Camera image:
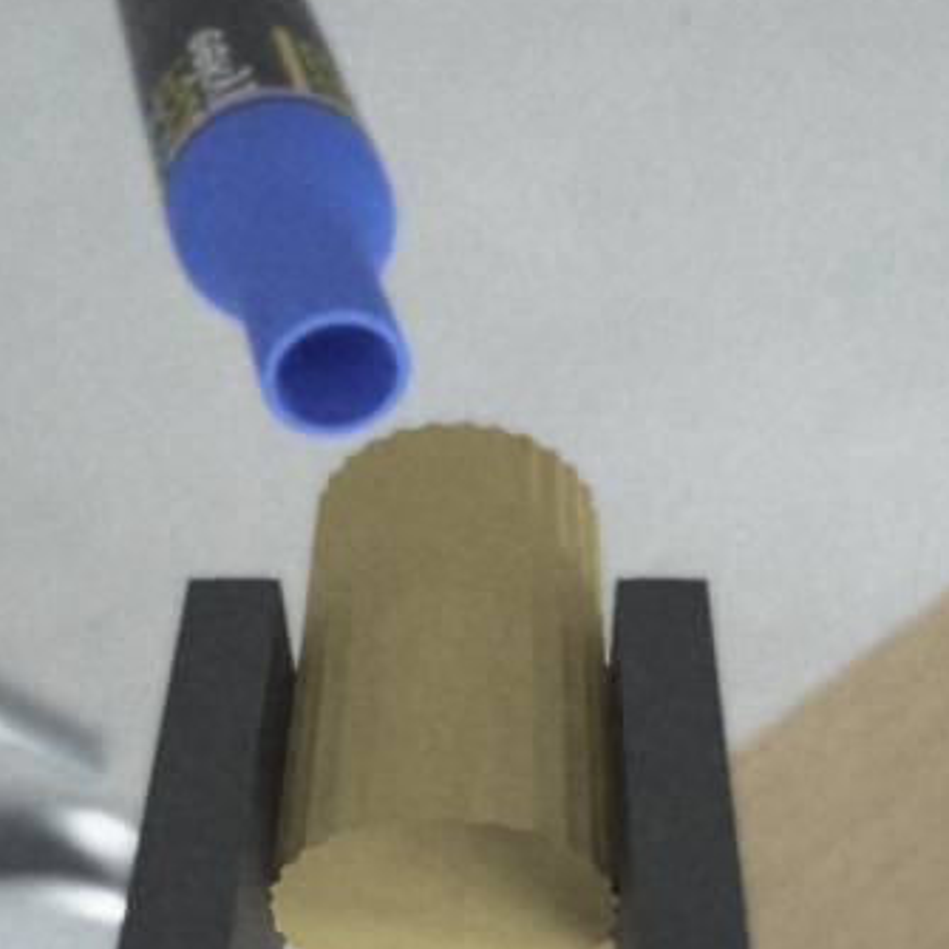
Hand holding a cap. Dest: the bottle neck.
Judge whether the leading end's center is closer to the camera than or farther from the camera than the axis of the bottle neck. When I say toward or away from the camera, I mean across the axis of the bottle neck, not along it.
closer

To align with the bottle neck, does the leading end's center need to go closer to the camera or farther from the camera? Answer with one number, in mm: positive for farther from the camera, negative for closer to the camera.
10.3

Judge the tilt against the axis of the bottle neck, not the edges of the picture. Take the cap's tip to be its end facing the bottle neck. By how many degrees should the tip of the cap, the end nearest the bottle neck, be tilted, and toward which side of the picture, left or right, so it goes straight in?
17° to the left

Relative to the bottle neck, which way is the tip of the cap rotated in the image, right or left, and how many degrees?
Right, 17 degrees

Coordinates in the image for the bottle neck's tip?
[337, 376]

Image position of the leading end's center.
[457, 526]

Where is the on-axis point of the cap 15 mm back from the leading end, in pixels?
[451, 701]

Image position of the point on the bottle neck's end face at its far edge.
[359, 433]

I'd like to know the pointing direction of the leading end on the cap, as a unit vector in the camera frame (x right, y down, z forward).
[0.00, -0.73, 0.68]

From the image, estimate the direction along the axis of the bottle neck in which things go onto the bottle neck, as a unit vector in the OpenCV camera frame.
[-0.27, -0.65, 0.71]

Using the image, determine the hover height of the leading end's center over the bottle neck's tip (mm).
35.0

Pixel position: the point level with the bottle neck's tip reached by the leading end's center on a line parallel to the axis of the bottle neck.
[354, 264]

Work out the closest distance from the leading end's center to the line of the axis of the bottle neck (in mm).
11.4
